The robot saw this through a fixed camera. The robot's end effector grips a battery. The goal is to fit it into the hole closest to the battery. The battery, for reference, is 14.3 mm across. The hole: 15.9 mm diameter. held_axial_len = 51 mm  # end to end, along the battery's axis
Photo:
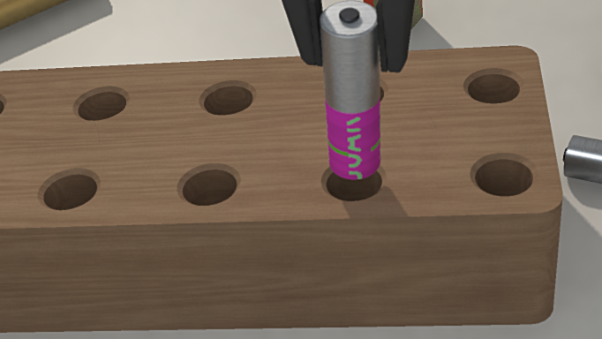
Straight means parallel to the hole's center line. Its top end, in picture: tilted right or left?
right
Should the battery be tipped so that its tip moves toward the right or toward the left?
Its tip should move toward the right.
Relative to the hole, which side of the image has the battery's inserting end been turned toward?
Left
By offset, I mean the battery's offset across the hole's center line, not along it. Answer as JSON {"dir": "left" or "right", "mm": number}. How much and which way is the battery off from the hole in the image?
{"dir": "right", "mm": 0.8}
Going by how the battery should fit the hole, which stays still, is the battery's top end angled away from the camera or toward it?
The top end is angled 7 degrees toward the camera.
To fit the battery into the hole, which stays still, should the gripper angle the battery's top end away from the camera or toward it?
Angle the top end 7 degrees away from the camera.
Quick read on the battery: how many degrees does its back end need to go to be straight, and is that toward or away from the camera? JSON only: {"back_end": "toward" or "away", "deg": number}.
{"back_end": "away", "deg": 7}
